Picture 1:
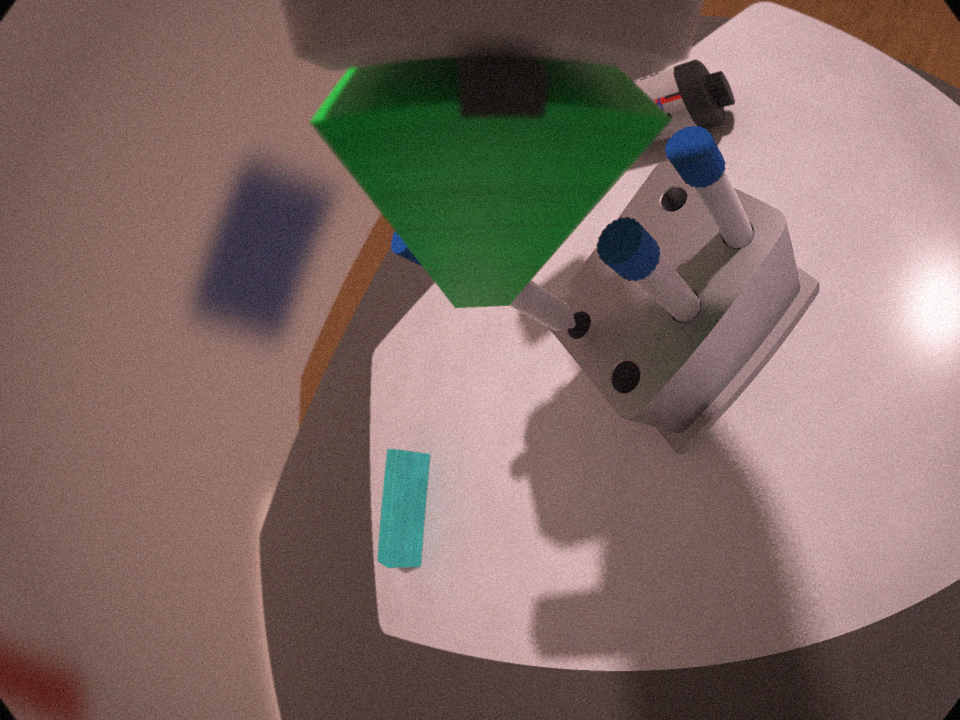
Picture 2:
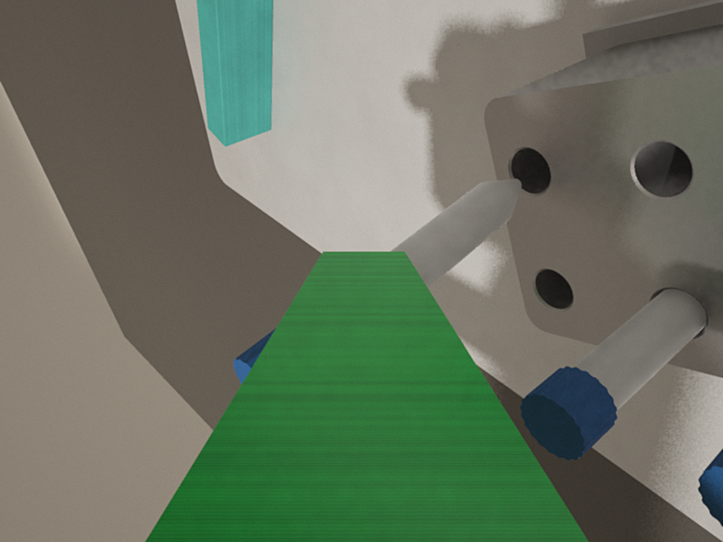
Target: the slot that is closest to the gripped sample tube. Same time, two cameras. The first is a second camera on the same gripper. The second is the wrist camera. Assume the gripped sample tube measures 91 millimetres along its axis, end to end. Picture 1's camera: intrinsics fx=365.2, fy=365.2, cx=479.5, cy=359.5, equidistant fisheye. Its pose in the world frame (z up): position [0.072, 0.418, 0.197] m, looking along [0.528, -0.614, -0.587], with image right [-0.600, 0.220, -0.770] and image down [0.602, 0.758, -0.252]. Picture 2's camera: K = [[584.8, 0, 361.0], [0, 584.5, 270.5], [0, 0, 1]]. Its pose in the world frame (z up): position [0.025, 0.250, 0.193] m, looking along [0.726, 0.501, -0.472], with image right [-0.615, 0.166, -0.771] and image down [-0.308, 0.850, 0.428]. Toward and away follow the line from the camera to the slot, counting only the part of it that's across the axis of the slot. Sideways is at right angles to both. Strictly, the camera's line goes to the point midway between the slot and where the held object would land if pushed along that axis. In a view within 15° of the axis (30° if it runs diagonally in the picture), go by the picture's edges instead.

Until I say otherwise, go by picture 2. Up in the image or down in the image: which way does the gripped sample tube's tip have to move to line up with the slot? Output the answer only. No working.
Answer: Up

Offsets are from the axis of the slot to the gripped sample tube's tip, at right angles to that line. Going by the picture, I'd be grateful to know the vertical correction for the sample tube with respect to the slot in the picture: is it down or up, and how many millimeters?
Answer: Up, 1.2 mm

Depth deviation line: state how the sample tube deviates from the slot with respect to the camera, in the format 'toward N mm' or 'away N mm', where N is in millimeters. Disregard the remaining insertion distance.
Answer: away 1.4 mm

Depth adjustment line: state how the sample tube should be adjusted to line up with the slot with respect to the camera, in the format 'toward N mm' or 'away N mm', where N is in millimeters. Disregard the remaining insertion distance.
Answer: toward 1.4 mm

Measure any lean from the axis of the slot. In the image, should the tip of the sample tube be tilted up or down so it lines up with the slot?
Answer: down
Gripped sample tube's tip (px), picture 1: (572, 324)
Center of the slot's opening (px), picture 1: (578, 324)
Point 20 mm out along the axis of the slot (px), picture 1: (550, 309)
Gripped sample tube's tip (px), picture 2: (516, 183)
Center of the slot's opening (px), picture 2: (528, 172)
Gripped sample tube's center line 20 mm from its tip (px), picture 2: (472, 219)
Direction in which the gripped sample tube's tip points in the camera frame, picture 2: [0.70, -0.53, 0.49]
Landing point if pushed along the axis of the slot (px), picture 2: (527, 177)
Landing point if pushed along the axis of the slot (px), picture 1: (578, 327)
